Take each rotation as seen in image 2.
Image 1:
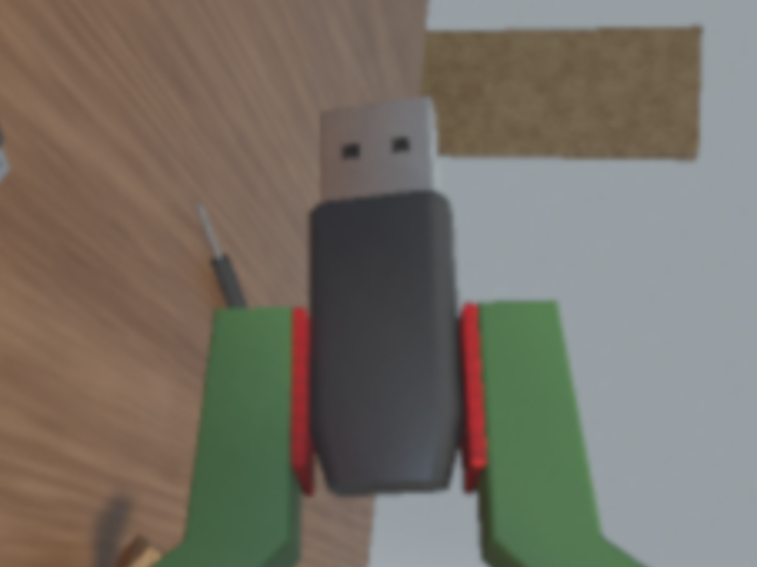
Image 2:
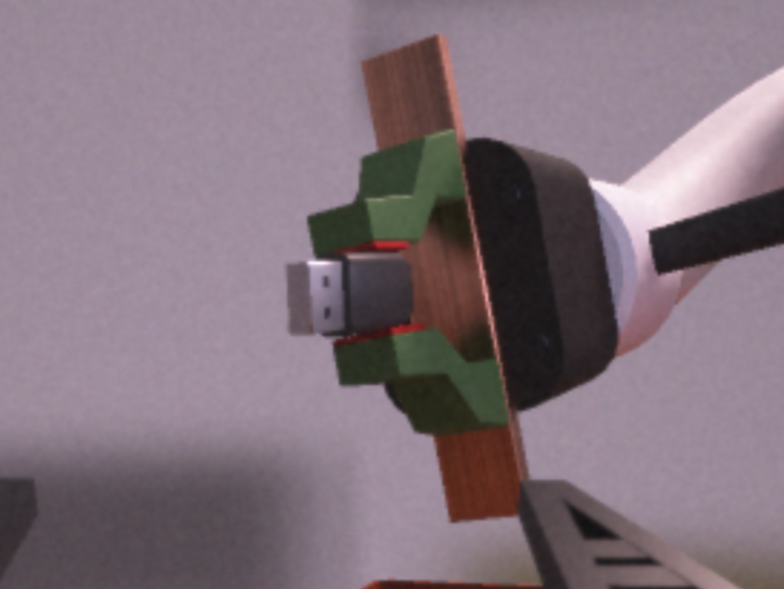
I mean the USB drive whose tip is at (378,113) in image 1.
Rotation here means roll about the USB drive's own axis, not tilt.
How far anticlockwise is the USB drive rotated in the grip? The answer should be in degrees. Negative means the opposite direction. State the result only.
-10
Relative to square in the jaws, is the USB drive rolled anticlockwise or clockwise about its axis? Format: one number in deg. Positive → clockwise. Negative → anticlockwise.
10
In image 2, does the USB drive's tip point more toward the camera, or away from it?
toward
